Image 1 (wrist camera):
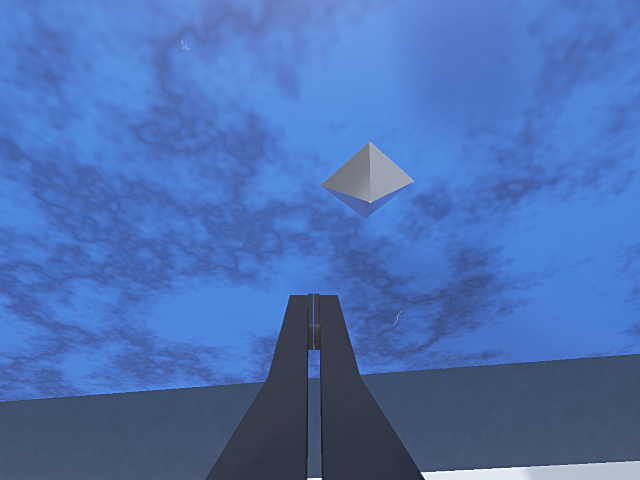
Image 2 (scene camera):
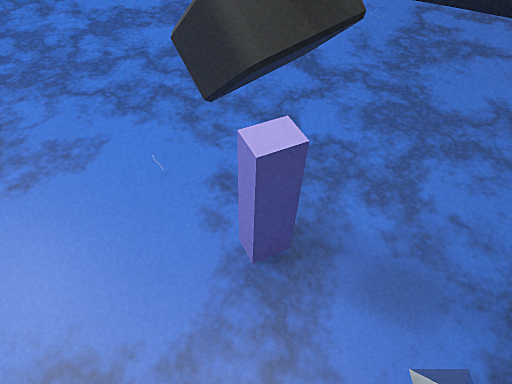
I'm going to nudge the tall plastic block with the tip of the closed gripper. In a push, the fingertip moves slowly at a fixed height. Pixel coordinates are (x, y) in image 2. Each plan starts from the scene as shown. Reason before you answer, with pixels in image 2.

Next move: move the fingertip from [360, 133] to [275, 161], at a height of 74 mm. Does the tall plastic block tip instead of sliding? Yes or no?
Center of mass: [268, 198]
The push is 74 mm up, and the edge of the base is 14 mm past the center of mass.
Tipping takes table friction over about 0.2, and most tables have more.
Answer: Yes

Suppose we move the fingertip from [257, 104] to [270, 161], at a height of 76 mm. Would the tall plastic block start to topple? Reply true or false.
Center of mass: [268, 198]
The push is 76 mm up, and the edge of the base is 11 mm past the center of mass.
Tipping takes table friction over about 0.1, and most tables have more.
Answer: true
